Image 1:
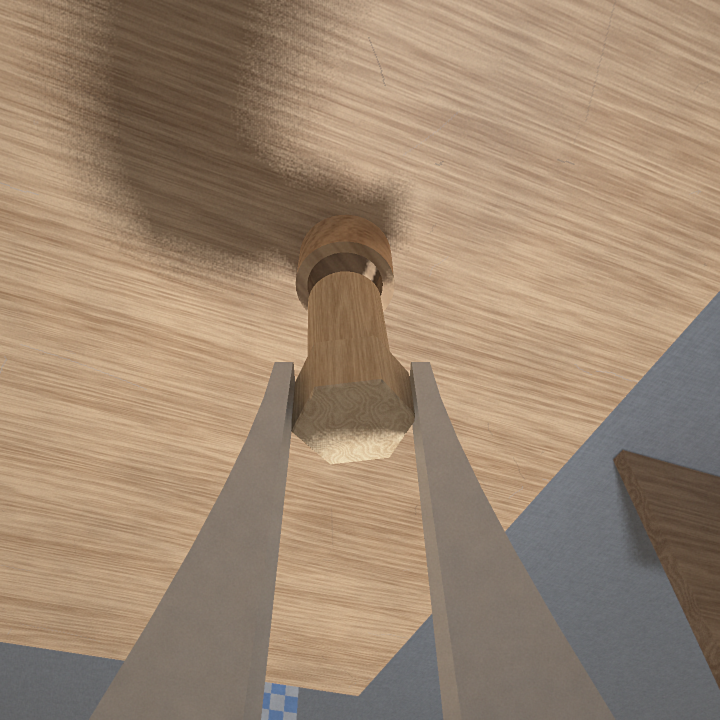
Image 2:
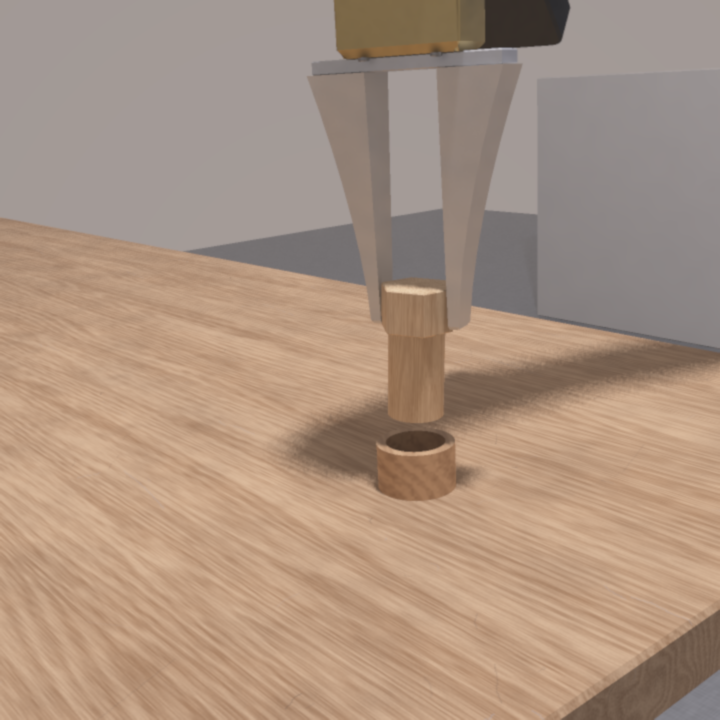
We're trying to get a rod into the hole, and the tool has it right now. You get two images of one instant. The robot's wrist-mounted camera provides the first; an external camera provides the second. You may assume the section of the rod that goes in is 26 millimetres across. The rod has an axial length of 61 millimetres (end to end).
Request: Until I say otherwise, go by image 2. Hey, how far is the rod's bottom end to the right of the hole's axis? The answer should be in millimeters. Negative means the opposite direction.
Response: 0.6

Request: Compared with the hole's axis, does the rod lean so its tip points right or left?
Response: Left

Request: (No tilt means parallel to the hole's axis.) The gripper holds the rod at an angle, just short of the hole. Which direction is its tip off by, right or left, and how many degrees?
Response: Left, 3 degrees

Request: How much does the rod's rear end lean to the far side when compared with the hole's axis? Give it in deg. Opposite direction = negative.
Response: -1

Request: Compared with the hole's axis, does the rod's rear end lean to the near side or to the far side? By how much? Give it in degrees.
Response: Near side, 1°

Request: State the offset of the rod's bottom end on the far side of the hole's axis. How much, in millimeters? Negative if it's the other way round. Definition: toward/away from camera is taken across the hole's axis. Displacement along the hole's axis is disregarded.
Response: 1.0
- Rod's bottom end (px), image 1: (344, 303)
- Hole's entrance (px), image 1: (345, 286)
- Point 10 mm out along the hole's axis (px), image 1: (344, 300)
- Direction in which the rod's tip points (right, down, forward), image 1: [-0.05, -0.63, 0.78]
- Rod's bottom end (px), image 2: (415, 413)
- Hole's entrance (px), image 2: (415, 441)
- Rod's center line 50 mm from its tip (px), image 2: (417, 309)
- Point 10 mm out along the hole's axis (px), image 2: (414, 421)
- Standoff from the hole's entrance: 13.7 mm
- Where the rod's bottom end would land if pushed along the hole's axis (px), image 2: (416, 440)
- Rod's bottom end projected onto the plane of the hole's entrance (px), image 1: (345, 283)
